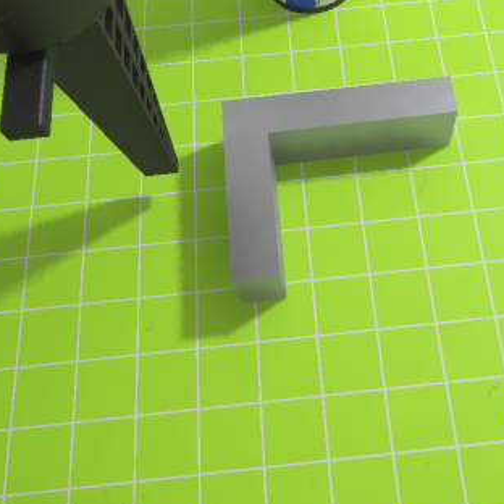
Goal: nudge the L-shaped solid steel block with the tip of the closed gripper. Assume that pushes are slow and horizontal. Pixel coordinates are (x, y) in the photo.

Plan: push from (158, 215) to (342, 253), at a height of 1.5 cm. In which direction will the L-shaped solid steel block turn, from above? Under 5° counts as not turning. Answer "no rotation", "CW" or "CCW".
CCW
